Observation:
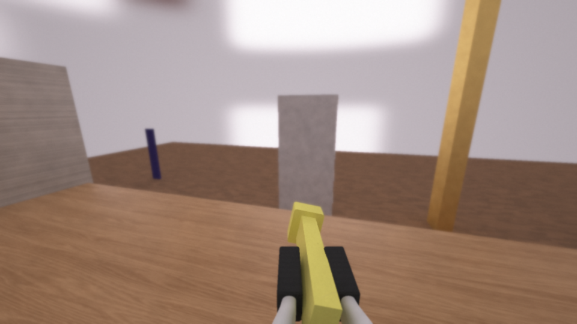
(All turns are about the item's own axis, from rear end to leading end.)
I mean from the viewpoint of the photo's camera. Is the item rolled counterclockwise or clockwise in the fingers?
Clockwise
